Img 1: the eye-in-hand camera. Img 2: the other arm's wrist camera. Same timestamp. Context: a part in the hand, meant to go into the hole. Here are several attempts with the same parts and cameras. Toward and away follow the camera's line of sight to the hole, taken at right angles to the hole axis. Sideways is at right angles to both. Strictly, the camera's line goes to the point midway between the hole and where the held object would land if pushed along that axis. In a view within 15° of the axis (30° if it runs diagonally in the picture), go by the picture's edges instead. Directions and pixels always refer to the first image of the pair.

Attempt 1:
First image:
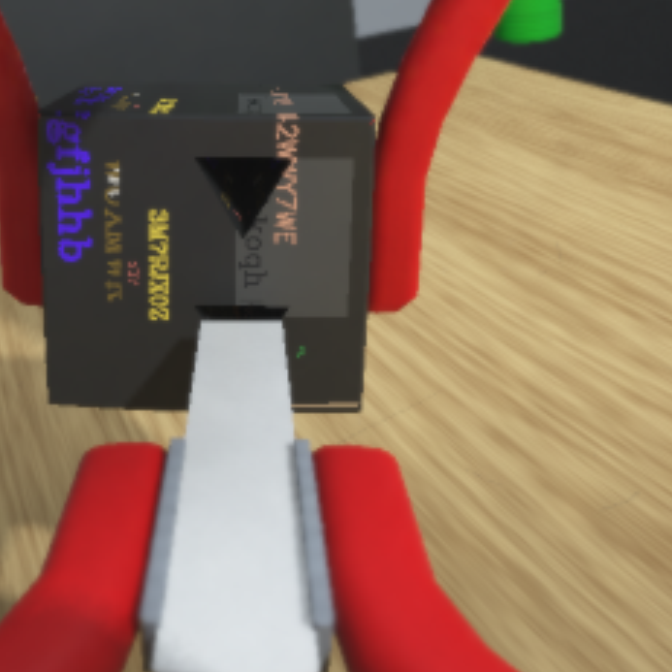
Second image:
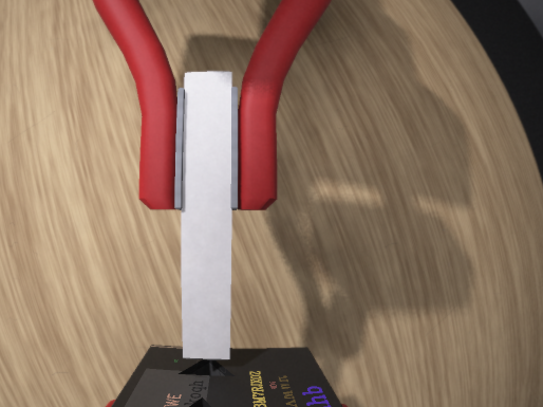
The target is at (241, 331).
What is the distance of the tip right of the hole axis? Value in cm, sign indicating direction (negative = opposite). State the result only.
0.0
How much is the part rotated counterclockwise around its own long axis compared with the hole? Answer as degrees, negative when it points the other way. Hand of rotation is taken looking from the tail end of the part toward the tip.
0
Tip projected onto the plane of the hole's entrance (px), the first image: (241, 331)

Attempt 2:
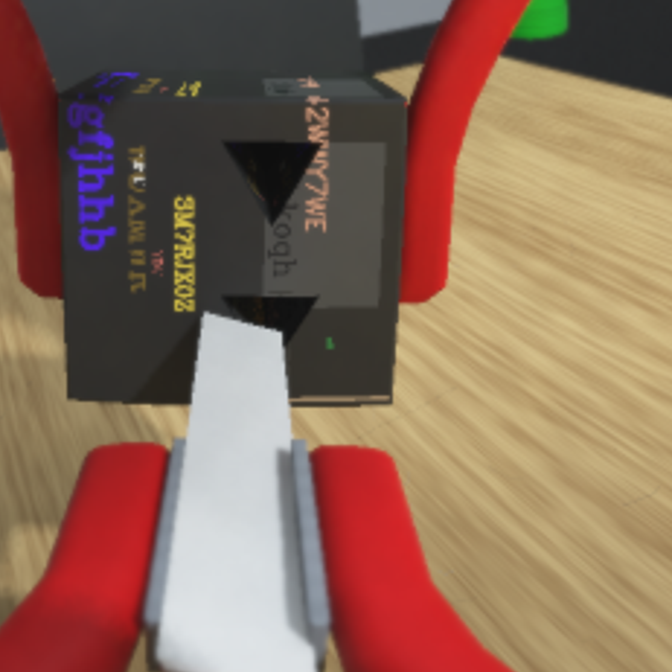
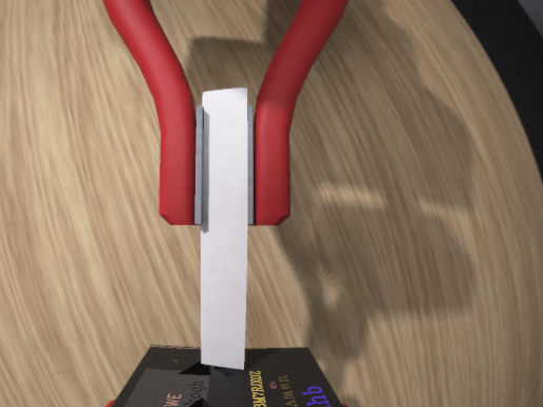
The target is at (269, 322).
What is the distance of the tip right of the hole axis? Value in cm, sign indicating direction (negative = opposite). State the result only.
-0.4
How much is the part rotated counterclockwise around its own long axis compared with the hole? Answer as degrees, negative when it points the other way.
-15
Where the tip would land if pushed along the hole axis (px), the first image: (236, 340)

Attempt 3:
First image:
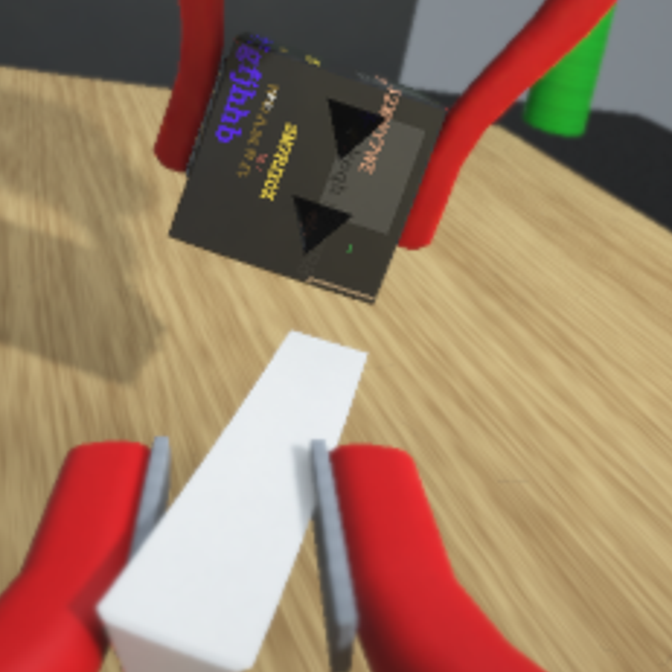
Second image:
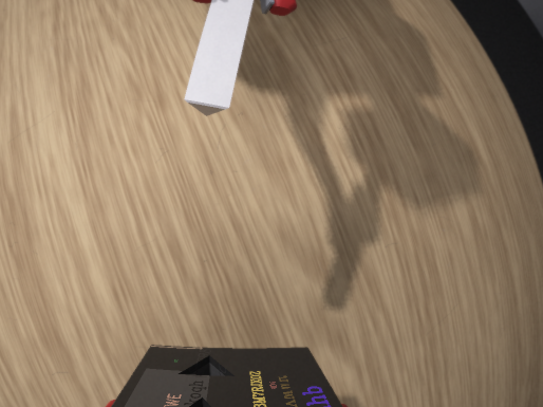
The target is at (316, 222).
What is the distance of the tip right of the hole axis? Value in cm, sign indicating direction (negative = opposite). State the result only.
0.0
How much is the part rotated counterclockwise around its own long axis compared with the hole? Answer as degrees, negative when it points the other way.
4
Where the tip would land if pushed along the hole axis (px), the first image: (314, 240)

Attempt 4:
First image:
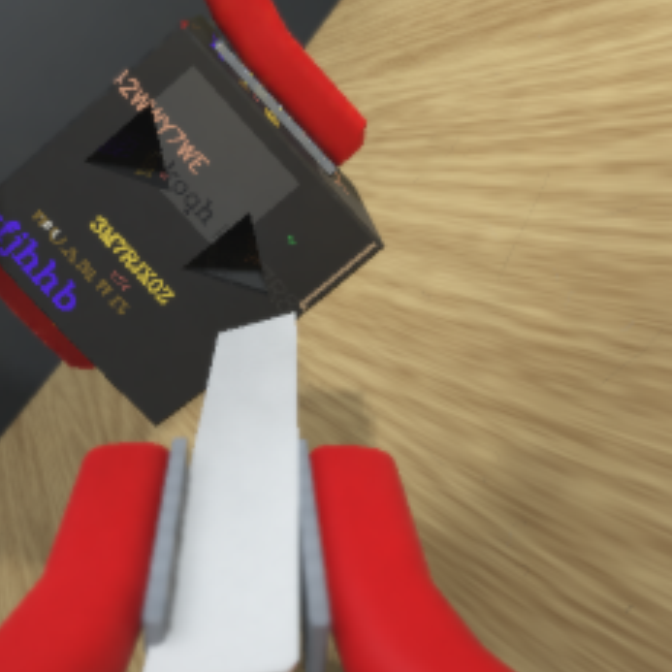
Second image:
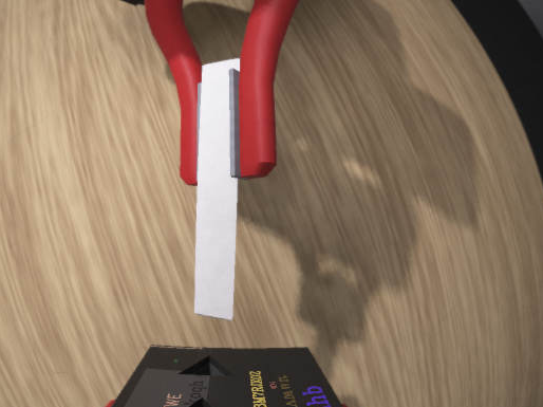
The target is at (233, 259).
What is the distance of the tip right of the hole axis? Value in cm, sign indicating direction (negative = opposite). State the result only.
0.4
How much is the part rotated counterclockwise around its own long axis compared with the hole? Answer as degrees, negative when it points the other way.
-24
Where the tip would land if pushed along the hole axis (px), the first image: (263, 312)

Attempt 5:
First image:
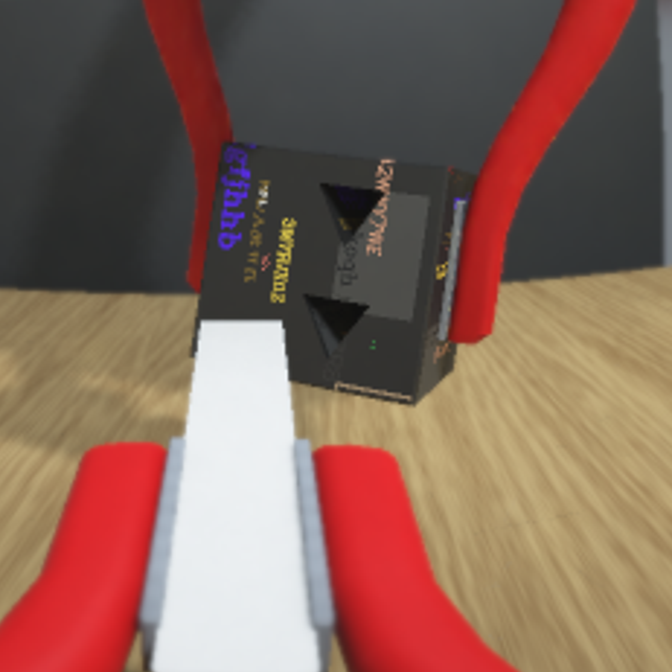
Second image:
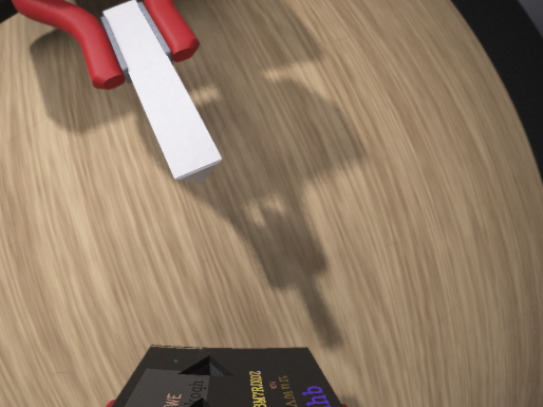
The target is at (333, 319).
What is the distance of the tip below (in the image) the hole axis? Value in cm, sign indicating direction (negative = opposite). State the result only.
-0.1
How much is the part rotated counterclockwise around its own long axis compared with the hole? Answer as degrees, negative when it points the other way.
5
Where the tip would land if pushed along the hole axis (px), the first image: (342, 310)
